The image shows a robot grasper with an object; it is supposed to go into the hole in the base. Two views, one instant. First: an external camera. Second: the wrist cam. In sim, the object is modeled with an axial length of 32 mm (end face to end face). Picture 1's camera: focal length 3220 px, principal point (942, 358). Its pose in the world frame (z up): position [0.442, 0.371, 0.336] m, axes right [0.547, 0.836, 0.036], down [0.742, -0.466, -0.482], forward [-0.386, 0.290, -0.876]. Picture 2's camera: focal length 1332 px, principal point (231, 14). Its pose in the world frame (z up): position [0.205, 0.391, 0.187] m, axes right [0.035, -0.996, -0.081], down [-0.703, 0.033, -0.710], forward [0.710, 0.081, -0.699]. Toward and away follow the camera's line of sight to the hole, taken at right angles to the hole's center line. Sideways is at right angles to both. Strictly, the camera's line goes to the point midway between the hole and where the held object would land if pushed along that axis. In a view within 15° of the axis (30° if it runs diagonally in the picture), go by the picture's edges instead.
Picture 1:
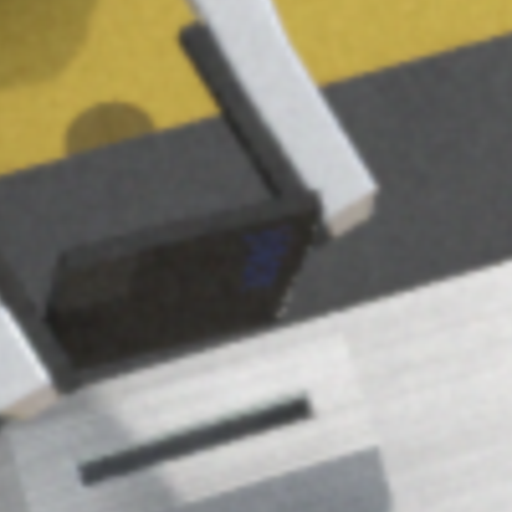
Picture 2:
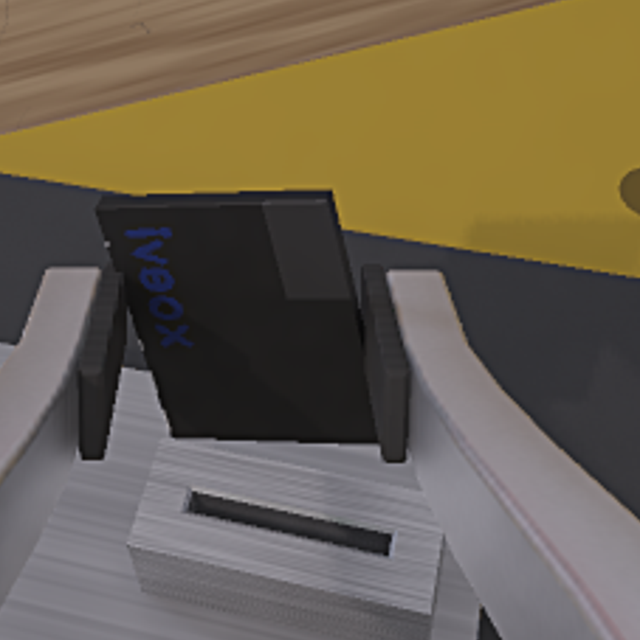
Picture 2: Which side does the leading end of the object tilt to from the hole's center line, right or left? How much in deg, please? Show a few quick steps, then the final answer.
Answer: Leading end at (278, 435)
30 mm back along its center line: (214, 214)
If it were straight, that would be at (260, 277)
The difference has a component of 39.0 px left
At about 10.56 px/mm, that's 39.0 / 10.56 = 3.7 mm
Its tail end leans asin(3.7 / 30) = 7° that way, so its leading end points right
=> right, 7°
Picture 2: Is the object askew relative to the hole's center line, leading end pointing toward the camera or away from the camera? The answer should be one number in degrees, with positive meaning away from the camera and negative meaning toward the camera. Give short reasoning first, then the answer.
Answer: If it were straight, the object would be seen about 28° from end-on
It's seen about 46° from end-on
Its tail end leans 46 - 28 = 18° away from the camera, so its leading end points toward the camera
=> -18
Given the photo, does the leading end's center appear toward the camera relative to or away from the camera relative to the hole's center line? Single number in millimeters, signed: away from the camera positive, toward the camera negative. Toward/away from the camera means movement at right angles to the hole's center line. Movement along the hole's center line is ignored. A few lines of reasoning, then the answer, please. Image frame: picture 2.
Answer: Picture 2: leading end at (278, 435), hole at (288, 520)
Picture 1: leading end at (158, 341), hole at (193, 438)
Let g be the gap along the axis, d the offset away from picture 2's camera, and s the offset to the right in picture 2
s ≈ 0.0 mm
In picture 2 it looks 8.6 mm out along the axis: 0.42 g + 0.91 d = 8.6
In picture 1 it looks 10.3 mm out along the axis: 0.49 g - 0.84 d - 0.24 s = 10.3
Solving: g = 20.8 mm, d = -0.1 mm
=> -0.1
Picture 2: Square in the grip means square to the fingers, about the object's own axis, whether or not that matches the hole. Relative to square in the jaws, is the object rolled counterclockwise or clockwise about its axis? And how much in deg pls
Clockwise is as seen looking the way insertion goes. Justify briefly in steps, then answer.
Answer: Across its leading end, its midline runs from (174, 432) to (387, 439)
Square in the fingers, that would run from (170, 453) to (388, 418)
So it's rolled about 14° clockwise
=> clockwise, 14°
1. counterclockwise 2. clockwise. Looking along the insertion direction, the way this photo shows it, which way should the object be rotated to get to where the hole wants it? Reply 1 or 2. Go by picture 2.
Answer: 2
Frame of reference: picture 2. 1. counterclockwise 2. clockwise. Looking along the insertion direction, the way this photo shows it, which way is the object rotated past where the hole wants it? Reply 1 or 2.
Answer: 1
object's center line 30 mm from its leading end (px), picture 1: (192, 235)
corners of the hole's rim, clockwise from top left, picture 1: (74, 462), (304, 394), (311, 415), (80, 484)
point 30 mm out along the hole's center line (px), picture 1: (141, 296)
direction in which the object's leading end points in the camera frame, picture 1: [-0.32, 0.32, 0.89]
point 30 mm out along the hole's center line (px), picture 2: (273, 392)
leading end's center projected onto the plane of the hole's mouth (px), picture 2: (288, 521)
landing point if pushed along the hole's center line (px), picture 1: (193, 438)
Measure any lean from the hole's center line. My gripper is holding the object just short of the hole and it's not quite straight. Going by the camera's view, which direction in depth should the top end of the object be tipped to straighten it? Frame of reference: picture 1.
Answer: Away from the camera
